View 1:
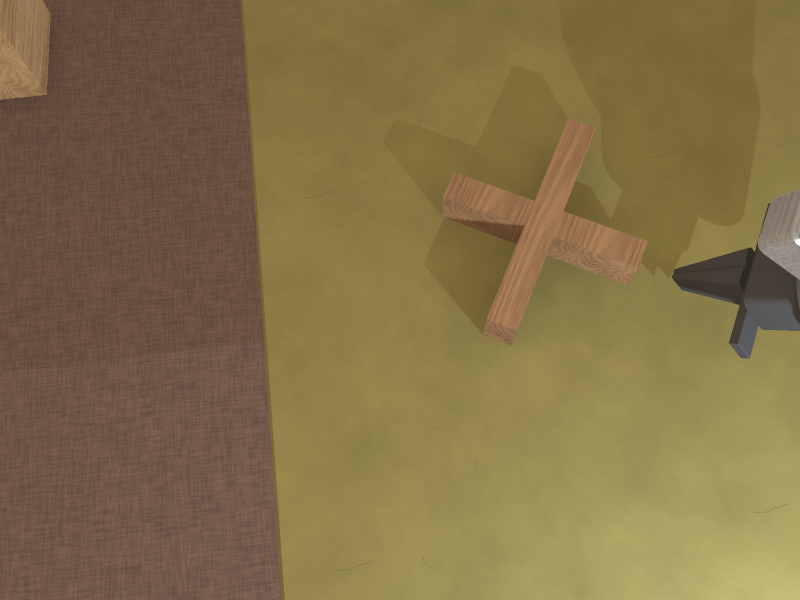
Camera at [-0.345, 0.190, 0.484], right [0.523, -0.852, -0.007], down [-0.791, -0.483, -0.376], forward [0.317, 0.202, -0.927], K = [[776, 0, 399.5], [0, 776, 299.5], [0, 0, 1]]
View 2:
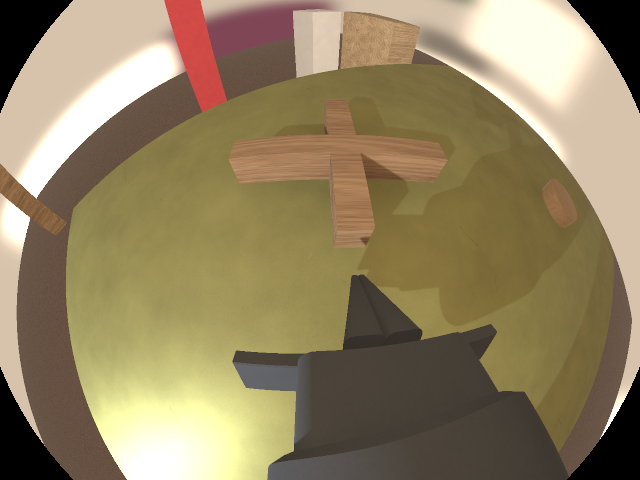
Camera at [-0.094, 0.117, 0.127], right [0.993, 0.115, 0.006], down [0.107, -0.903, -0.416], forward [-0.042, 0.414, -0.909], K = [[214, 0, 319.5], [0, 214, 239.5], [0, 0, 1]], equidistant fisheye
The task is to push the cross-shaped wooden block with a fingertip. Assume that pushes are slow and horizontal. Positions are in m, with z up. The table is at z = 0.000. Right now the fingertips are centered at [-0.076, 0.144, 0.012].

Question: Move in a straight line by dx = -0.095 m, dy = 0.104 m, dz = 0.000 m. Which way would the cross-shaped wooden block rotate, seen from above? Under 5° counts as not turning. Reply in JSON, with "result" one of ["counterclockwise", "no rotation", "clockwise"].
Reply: {"result": "clockwise"}

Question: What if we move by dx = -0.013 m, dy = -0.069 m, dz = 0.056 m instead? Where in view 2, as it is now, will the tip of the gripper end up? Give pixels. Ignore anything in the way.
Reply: [320, 465]

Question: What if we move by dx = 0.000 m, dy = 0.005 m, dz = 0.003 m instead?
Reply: [358, 276]

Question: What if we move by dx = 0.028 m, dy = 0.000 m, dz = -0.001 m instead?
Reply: [403, 290]

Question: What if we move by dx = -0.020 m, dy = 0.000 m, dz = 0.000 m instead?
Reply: [320, 282]

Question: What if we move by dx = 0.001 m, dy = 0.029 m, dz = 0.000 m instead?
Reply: [360, 239]

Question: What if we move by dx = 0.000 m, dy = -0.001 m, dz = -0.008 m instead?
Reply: [354, 291]
